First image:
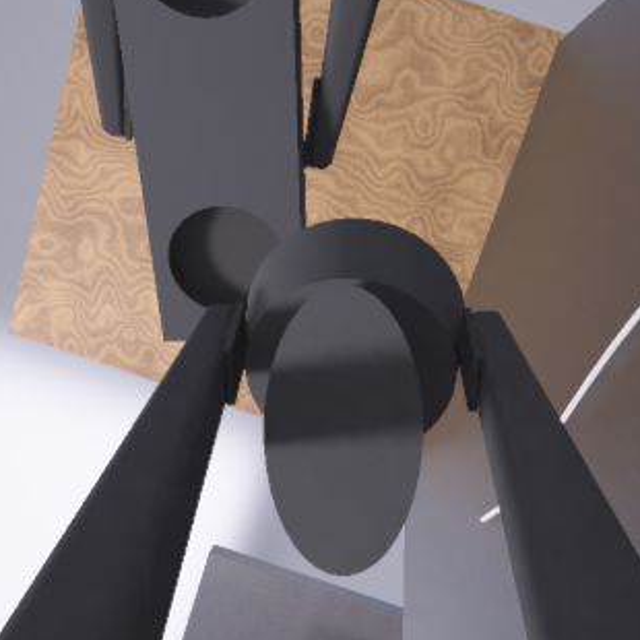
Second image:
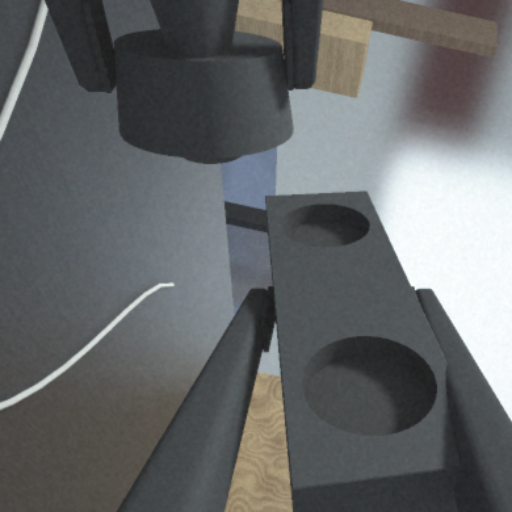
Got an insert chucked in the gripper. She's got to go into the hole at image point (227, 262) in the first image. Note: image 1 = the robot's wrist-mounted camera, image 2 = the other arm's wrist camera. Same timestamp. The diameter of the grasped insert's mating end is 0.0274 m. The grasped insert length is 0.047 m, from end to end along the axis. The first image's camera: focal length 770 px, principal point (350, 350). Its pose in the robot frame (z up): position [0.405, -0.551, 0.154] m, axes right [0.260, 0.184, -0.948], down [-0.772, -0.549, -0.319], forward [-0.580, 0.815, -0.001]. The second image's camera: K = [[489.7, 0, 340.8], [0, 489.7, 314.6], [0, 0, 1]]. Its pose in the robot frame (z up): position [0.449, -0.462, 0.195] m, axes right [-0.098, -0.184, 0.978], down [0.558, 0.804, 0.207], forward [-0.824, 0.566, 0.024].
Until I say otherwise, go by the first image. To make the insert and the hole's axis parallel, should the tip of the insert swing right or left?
left

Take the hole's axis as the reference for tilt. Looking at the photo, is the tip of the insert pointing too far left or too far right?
It's pointing too far right.

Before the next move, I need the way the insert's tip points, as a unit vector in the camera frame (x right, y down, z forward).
[0.05, -0.53, 0.85]

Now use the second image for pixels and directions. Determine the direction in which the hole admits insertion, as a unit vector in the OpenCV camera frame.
[-0.02, 0.78, 0.63]

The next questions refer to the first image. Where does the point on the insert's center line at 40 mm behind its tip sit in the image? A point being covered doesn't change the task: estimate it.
(345, 422)

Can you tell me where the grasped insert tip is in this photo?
(357, 304)

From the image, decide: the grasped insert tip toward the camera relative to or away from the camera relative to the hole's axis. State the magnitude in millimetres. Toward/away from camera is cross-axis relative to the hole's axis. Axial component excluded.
toward, 8.5 mm

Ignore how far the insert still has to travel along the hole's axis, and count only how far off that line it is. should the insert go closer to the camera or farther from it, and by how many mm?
farther from the camera, 8.5 mm

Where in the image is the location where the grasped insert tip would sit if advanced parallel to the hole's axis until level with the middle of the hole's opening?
(358, 254)

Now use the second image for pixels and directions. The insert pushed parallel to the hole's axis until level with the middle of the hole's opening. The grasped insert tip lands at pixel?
(223, 233)

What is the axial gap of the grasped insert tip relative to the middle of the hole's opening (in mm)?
24.5 mm

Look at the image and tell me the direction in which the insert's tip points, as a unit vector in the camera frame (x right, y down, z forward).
[-0.06, 0.78, 0.62]

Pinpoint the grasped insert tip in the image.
(212, 152)

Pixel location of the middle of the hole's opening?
(325, 224)

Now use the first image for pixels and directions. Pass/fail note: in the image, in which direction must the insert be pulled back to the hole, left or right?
Left

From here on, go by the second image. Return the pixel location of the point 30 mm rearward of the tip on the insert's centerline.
(198, 21)
